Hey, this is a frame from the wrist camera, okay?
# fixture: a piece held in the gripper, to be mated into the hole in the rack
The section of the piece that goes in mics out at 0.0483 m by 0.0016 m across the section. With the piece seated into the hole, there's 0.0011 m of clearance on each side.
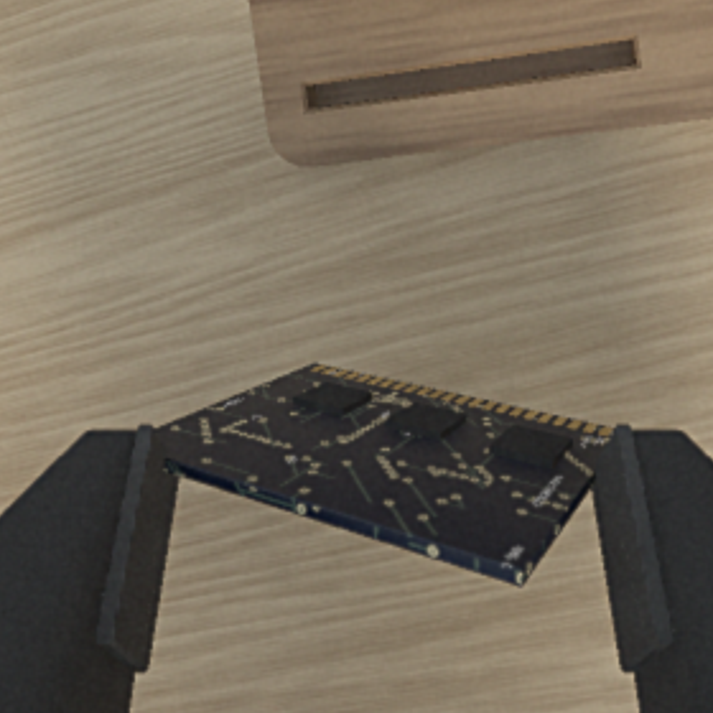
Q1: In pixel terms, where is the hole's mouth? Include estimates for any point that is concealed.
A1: [463, 75]
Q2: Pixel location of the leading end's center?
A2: [454, 398]
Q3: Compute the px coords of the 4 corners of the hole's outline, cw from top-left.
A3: [304, 85], [633, 38], [637, 64], [307, 109]
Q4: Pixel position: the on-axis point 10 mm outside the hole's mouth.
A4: [455, 77]
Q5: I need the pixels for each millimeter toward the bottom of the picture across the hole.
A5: 6.6
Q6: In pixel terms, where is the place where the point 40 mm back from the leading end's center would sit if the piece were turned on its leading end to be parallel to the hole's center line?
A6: [404, 563]
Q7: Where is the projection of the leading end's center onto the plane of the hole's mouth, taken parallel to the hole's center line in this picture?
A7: [461, 376]
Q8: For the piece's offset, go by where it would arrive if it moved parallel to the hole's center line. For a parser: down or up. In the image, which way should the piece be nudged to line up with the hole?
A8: up
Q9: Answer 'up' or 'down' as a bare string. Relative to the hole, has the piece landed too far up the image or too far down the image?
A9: down
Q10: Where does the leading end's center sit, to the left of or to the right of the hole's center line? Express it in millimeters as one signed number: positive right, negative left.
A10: -0.1
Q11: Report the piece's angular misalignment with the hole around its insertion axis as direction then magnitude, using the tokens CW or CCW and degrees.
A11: CW 9
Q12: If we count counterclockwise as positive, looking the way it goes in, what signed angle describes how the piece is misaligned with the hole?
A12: -9°
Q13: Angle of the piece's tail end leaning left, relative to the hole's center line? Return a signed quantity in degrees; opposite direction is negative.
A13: 16
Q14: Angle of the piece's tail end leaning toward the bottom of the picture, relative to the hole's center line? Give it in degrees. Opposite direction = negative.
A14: -6
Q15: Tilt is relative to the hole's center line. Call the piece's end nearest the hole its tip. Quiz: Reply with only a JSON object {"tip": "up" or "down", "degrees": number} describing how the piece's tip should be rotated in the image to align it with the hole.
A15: {"tip": "up", "degrees": 6}
